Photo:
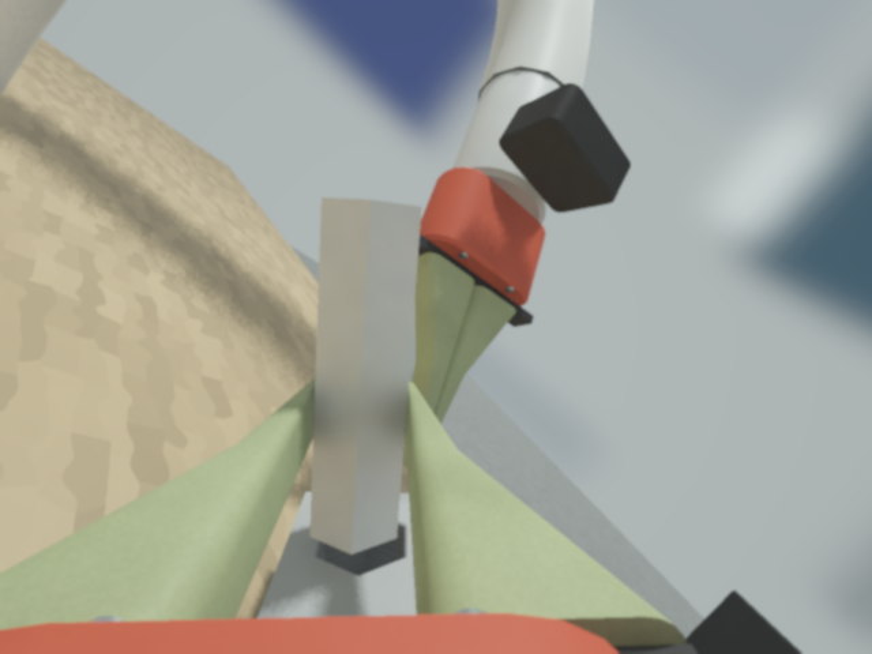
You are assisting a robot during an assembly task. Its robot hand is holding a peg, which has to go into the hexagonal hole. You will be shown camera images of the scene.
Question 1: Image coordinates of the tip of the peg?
(355, 522)
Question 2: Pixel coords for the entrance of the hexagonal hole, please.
(363, 539)
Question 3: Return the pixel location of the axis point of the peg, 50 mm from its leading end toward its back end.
(363, 377)
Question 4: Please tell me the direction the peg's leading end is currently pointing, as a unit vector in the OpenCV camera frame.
[-0.08, 0.98, 0.19]
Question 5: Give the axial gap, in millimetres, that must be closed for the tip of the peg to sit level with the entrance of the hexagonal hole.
6 mm
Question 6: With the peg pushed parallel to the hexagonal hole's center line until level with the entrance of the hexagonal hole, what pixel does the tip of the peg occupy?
(355, 538)
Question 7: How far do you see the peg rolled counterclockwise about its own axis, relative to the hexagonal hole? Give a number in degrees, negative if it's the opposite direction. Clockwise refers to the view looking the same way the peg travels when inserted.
+1.1
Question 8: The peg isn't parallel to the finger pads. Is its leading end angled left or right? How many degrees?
Left, 1.4°
